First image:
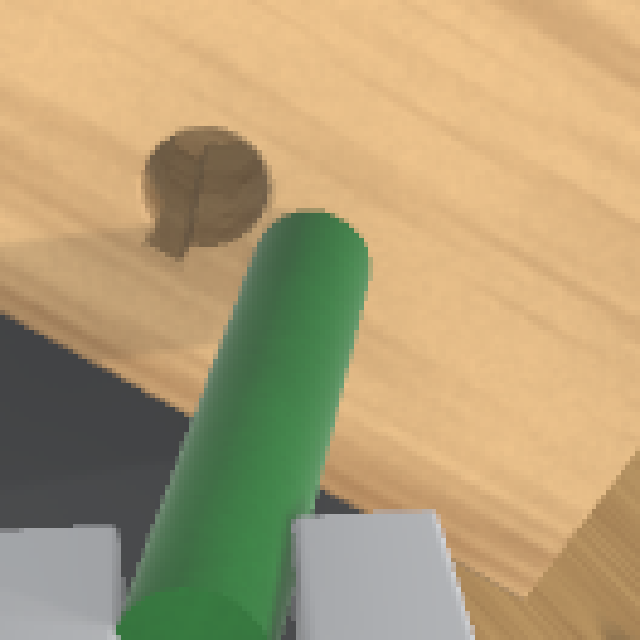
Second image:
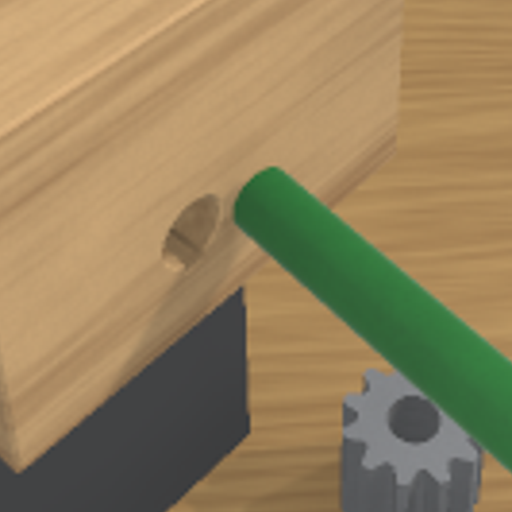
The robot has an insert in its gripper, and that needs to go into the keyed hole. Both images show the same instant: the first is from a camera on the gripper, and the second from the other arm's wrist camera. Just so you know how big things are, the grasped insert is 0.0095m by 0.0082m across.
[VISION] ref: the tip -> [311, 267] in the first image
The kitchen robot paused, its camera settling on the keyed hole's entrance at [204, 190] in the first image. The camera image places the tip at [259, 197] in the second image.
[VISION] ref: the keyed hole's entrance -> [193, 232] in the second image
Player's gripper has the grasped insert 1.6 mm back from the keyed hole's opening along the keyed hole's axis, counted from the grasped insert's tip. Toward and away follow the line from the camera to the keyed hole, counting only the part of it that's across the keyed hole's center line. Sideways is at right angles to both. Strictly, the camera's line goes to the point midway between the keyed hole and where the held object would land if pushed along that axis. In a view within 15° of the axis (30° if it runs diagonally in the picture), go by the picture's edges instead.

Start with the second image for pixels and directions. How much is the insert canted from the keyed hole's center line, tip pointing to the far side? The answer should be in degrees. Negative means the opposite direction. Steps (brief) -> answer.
If it were straight, the insert would be seen about 61° from end-on
It's seen about 58° from end-on
Its tail end leans 61 - 58 = 3° to the near side, so its tip points to the far side
Answer: 3
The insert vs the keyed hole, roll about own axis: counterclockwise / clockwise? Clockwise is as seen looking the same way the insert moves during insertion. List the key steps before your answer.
Across its tip, its midline runs from [237, 226] to [281, 169]
Matched to the keyed hole, that would run from [232, 215] to [286, 179]
So it's rolled about 33° counterclockwise
Answer: Counterclockwise
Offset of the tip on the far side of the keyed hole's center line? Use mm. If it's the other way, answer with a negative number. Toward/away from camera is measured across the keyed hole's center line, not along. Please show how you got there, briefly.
The second image: tip at [259, 197], keyed hole at [193, 232]
The first image: tip at [311, 267], keyed hole at [204, 190]
Let g be the gap along the axis, d the offset away from the second image's camera, and s the offset downward in the second image
s ≈ -7.4 mm
In the second image it looks 3.8 mm out along the axis: 0.87 g + 0.5 d + 0.01 s = 3.8
In the first image it looks 3.9 mm out along the axis: 0.38 g + 0.91 d + 0.16 s = 3.9
Solving: g = 1.6 mm, d = 4.9 mm
Answer: 4.9
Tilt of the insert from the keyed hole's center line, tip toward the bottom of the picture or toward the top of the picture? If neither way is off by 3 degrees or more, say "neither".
Up
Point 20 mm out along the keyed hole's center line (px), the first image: [184, 310]
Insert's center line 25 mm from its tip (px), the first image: [268, 409]
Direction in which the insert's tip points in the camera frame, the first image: [0.12, -0.41, 0.90]
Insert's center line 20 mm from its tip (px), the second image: [381, 303]
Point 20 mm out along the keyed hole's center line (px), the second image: [326, 334]
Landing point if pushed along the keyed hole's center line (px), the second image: [249, 190]
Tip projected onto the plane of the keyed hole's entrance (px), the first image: [312, 257]
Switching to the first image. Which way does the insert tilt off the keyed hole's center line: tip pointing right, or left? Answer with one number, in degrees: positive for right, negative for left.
5
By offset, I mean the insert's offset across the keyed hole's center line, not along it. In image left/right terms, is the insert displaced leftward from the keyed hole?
No
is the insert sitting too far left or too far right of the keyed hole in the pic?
too far right
